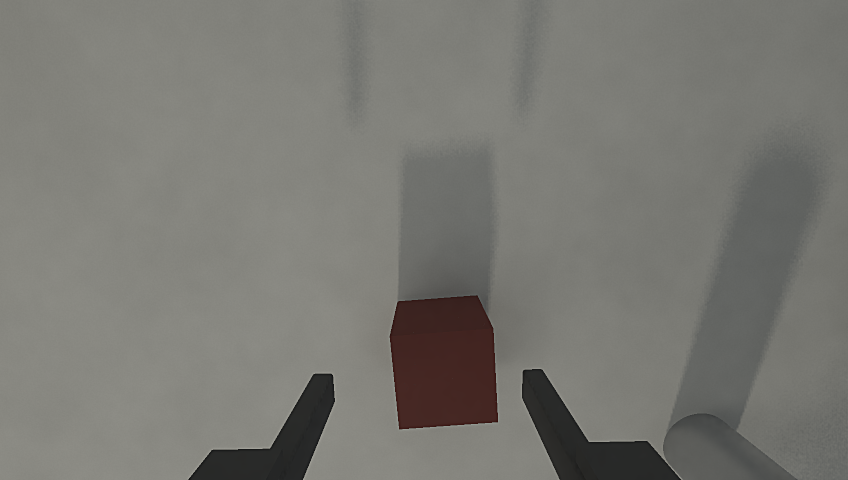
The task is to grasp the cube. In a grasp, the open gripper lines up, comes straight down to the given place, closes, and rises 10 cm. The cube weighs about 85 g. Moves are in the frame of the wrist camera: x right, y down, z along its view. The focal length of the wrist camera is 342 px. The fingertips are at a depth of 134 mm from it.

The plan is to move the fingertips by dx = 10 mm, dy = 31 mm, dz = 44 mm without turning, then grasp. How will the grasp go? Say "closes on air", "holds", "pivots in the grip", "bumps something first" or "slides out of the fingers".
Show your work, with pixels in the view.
Open fingertips: (375, 409) and (515, 406)
Their height above the table: 25 mm
Way in: clear.
The fingers overlap it by 20 mm from their tips.
They meet a corner or a slope.
That's too steep for friction to hold.
Answer: slides out of the fingers

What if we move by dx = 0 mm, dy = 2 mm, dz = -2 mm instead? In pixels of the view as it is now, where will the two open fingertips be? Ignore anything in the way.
(333, 393) and (522, 390)

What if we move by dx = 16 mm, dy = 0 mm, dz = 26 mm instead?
(383, 362) and (538, 359)

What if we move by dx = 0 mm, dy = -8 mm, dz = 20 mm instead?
(346, 350) and (508, 347)

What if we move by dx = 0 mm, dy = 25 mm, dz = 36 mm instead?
(353, 406) and (500, 403)

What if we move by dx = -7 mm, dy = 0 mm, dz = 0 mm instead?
(315, 386) and (502, 382)

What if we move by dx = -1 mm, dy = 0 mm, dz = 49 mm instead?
(357, 347) and (493, 344)
